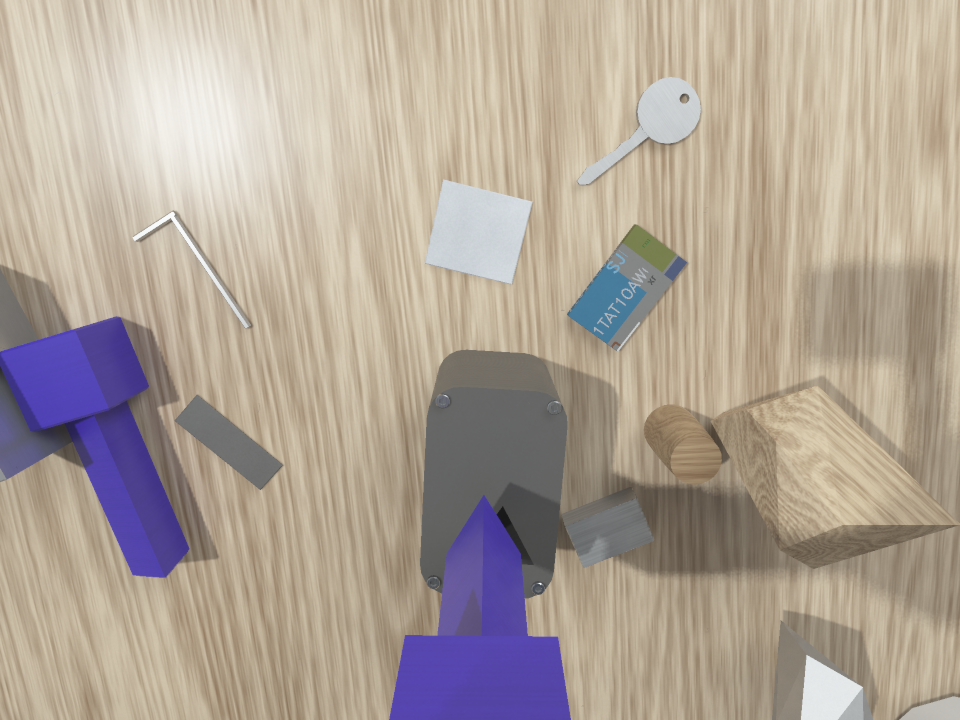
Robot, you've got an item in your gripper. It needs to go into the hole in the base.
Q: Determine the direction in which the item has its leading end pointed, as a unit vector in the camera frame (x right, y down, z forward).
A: [0.01, -0.24, 0.97]
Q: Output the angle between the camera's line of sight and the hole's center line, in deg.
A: 28°
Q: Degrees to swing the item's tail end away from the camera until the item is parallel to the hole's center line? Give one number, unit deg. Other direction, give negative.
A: -1
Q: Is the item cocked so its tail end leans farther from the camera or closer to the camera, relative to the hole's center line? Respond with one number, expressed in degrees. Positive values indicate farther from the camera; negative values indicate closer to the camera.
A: +1
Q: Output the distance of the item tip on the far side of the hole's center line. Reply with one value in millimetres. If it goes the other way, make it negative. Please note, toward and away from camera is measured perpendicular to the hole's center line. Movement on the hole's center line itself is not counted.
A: -14
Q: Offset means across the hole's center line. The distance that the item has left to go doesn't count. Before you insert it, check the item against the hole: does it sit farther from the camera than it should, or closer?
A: Closer
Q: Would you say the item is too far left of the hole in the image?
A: Yes
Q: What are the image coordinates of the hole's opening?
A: (499, 544)
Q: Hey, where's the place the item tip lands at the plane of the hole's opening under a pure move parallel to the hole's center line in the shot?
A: (483, 509)
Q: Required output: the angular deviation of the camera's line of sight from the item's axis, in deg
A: 28°
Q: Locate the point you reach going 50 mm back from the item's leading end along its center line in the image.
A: (482, 621)
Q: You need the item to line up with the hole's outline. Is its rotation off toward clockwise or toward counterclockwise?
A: It's off toward counterclockwise.
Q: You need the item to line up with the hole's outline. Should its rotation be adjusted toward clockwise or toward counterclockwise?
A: It should be adjusted toward clockwise.
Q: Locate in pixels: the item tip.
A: (483, 532)
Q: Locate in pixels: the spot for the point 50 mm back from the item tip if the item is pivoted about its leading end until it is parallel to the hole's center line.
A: (484, 617)
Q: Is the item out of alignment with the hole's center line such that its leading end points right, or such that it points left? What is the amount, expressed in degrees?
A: Right, 1°
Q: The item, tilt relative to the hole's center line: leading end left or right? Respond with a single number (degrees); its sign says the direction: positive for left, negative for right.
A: -1
